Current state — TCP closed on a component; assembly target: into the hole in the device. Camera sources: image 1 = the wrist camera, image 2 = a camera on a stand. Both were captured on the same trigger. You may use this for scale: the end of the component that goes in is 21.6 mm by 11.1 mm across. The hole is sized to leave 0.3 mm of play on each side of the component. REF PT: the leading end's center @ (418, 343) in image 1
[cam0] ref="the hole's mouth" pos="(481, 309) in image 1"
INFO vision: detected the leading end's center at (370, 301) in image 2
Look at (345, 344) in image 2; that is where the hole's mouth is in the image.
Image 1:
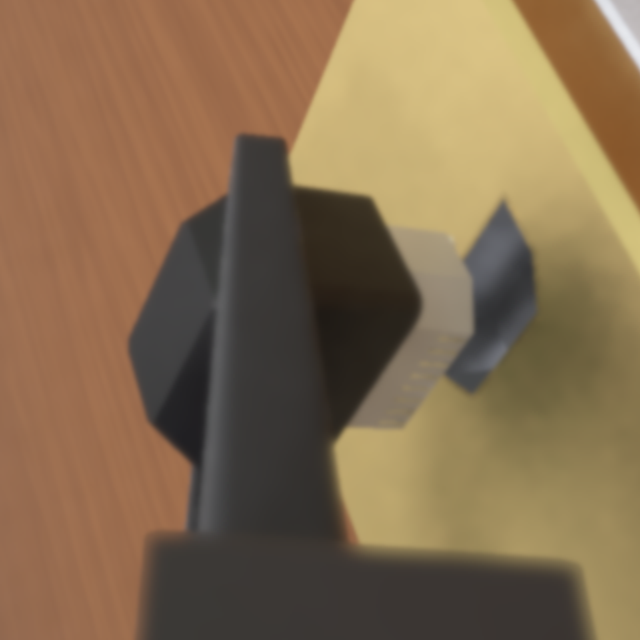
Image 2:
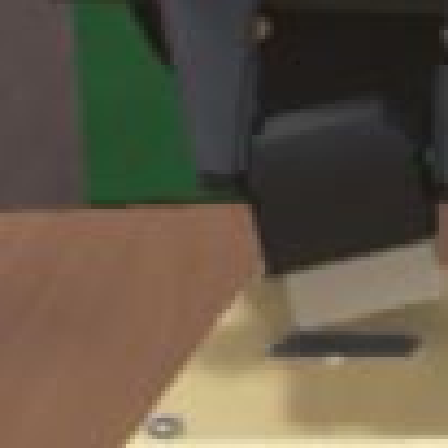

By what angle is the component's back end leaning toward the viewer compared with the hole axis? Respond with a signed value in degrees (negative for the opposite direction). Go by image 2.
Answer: 3
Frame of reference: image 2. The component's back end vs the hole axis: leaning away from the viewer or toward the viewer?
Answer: Toward
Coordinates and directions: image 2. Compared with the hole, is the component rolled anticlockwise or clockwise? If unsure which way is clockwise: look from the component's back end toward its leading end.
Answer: Anticlockwise
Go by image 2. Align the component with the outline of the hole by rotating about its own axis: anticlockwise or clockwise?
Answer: Clockwise
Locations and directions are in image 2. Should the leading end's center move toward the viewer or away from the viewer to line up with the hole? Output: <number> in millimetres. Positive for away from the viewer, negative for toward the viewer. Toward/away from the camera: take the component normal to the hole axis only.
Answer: 0.0
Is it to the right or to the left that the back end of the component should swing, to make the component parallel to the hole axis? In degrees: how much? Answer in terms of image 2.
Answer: Right, 11 deg
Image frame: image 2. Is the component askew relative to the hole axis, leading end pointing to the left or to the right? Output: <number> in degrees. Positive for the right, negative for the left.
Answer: 11
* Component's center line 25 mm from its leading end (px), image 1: (205, 327)
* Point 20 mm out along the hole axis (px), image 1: (310, 329)
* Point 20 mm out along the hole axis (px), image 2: (336, 211)
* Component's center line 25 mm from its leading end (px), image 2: (329, 142)
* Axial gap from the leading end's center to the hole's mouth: 6.2 mm
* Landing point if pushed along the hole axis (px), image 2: (373, 342)
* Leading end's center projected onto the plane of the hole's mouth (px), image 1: (468, 337)
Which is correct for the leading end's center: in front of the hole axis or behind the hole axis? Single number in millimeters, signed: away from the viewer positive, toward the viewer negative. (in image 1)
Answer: 3.1
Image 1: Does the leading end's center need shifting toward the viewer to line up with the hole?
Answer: Yes
